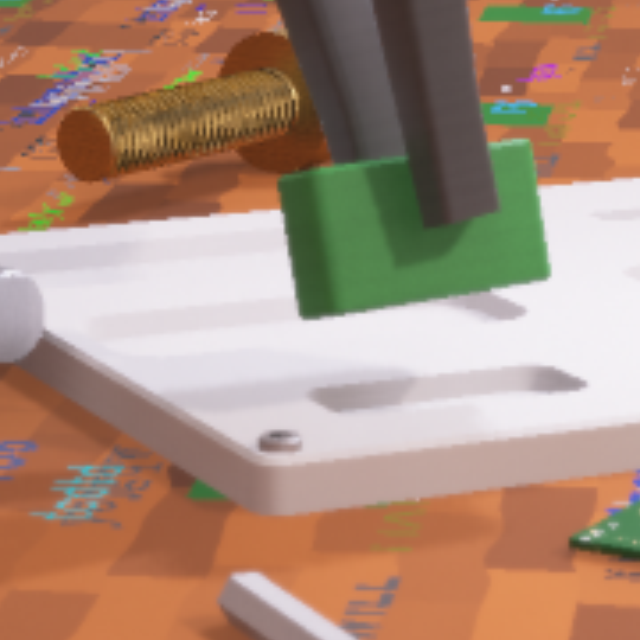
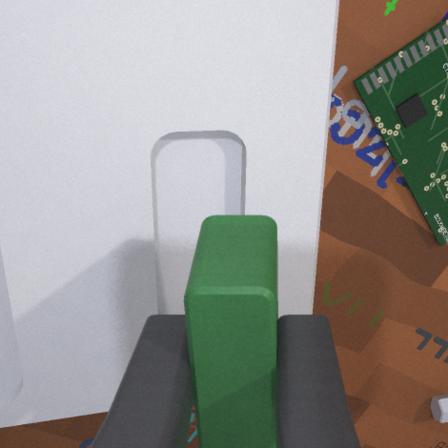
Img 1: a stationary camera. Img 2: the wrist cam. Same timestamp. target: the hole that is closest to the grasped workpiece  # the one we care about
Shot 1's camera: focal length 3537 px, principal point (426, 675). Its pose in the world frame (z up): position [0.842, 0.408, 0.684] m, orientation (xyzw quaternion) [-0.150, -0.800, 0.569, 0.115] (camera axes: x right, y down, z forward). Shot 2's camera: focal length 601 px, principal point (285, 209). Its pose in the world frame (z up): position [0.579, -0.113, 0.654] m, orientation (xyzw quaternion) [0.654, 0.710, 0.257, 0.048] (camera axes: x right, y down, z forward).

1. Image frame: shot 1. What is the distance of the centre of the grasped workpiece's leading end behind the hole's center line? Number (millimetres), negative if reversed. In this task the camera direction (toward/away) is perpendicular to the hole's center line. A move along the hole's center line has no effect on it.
-8.2
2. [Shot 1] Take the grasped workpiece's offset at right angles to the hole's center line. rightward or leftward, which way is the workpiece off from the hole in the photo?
leftward
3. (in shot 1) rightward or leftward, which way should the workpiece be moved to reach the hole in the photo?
rightward
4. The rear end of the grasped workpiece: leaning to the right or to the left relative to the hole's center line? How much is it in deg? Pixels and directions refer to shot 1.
10° left
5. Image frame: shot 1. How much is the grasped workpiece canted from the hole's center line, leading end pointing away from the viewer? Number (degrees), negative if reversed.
-12
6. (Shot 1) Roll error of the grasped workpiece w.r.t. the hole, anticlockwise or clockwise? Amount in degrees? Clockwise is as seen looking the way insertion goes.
3° anticlockwise
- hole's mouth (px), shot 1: (447, 389)
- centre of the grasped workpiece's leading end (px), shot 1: (427, 300)
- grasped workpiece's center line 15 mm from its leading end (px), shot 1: (411, 203)
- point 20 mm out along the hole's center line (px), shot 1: (449, 264)
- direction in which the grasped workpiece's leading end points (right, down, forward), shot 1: [0.16, 0.98, 0.12]
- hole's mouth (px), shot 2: (200, 236)
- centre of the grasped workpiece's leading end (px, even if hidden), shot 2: (243, 305)
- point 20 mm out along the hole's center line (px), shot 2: (216, 289)
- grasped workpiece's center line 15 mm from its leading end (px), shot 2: (237, 360)
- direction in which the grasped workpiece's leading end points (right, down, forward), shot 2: [0.00, -0.48, 0.88]
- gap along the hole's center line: 16.1 mm
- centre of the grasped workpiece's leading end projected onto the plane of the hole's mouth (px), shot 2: (227, 262)
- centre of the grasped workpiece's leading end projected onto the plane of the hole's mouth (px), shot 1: (425, 402)
